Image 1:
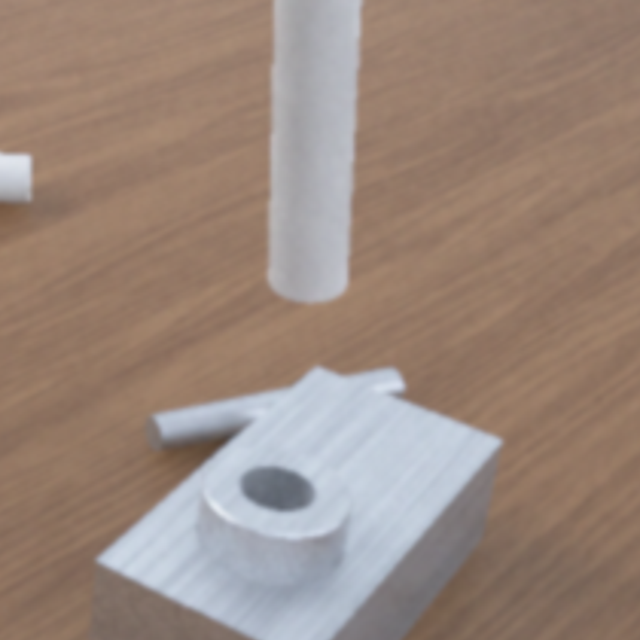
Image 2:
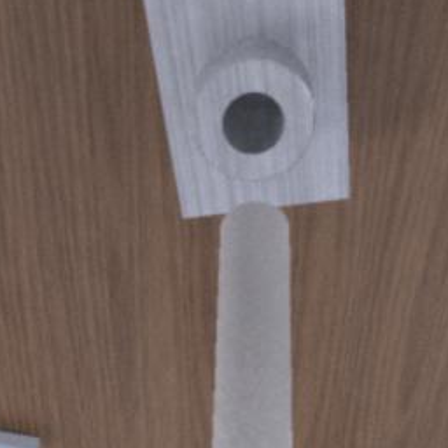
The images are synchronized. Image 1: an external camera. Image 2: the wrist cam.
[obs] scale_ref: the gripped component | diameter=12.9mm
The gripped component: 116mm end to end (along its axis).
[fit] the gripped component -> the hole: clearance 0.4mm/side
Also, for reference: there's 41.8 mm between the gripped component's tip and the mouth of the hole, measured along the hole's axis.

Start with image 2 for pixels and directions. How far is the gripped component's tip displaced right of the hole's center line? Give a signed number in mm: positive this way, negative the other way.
-0.1
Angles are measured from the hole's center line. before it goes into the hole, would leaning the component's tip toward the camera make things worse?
yes
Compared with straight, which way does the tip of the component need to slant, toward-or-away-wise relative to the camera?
Away from the camera
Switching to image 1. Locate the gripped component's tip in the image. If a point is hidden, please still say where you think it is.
(307, 279)
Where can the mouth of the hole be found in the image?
(277, 488)
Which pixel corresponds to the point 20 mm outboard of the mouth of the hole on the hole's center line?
(291, 391)
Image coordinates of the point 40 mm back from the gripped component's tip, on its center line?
(315, 68)
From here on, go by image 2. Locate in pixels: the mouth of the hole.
(253, 124)
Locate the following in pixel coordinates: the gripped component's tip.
(254, 230)
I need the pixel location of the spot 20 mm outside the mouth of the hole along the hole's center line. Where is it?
(254, 171)
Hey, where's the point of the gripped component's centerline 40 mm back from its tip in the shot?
(252, 391)
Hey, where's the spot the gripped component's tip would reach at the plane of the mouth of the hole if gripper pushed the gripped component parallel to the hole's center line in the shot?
(253, 123)
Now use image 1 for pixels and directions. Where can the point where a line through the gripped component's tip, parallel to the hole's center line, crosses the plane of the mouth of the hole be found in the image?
(277, 488)
